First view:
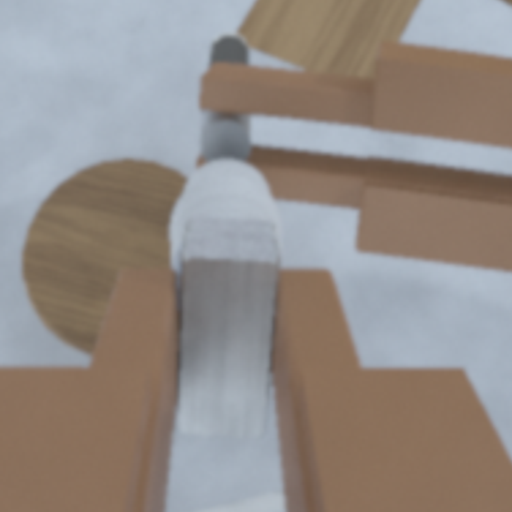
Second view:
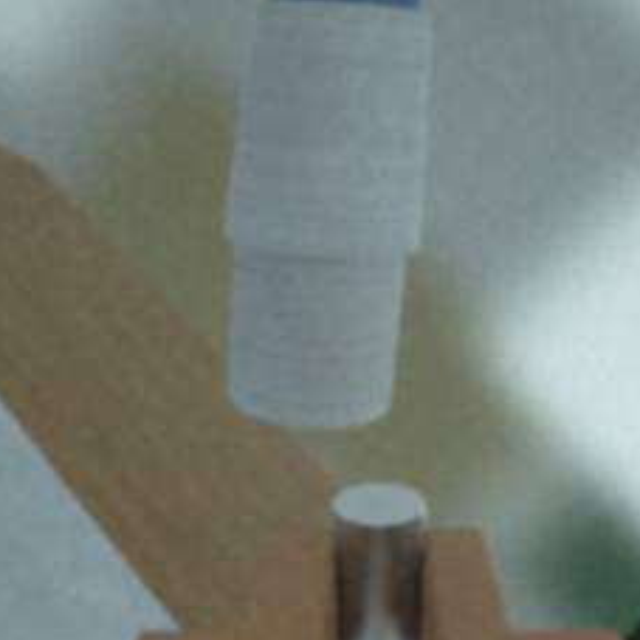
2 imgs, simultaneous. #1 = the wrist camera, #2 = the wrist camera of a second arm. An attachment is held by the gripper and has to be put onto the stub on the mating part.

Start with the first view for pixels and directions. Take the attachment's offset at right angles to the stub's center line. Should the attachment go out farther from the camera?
No

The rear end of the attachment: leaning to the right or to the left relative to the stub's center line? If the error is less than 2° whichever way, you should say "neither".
neither

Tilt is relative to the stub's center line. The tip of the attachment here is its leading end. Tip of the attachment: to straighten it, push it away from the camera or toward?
Toward

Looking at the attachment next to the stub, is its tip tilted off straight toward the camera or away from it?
Its tip is tilted off away from the camera.

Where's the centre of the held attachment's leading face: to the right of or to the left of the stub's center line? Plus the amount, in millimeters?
1 mm right

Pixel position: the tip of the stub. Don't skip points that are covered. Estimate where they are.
(225,145)

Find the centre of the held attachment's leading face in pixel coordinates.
(226,202)

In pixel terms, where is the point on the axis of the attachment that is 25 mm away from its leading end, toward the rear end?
(226,229)

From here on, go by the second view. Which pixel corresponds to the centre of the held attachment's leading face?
(309,397)

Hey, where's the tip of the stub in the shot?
(379,503)

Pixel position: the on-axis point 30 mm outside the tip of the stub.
(379,318)

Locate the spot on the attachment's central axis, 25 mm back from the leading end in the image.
(322,231)

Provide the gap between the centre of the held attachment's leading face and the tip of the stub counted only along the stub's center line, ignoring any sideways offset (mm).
18

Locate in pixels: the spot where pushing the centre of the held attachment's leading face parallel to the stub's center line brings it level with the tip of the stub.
(313,506)

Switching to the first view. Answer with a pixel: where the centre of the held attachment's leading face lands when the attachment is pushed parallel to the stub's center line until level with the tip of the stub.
(227,179)
